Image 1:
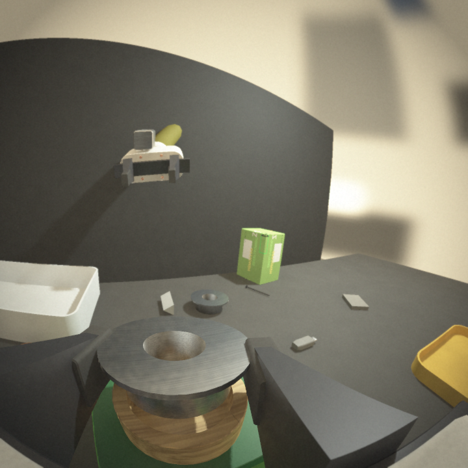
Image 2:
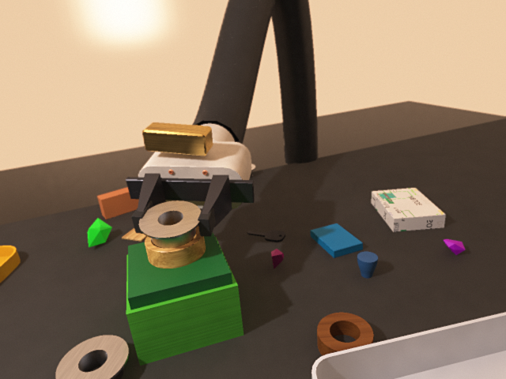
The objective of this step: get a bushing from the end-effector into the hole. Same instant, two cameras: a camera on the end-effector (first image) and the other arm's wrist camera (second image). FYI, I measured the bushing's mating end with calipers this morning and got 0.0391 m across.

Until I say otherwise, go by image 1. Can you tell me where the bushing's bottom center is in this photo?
(177, 381)

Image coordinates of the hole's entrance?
(179, 390)

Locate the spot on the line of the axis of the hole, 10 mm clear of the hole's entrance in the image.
(178, 373)

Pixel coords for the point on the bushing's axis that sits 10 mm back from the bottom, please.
(175, 360)

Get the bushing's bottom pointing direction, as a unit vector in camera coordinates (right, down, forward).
[-0.03, 1.00, -0.01]

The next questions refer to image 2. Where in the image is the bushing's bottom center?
(173, 233)

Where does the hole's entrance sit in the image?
(174, 236)

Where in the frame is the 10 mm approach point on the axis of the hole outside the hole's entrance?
(172, 226)

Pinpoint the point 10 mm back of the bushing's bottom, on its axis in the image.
(171, 224)

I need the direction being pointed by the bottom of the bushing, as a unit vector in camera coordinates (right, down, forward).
[0.05, 0.85, 0.53]

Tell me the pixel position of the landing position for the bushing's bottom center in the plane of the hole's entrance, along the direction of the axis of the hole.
(174, 236)

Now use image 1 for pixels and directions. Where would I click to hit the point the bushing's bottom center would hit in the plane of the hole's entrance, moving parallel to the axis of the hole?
(177, 387)

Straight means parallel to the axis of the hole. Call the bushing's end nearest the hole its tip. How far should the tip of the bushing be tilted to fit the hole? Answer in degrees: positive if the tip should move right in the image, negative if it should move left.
-2°

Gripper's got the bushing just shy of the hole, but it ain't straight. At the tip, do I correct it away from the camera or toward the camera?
Away

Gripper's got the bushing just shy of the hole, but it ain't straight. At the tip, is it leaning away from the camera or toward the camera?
Toward
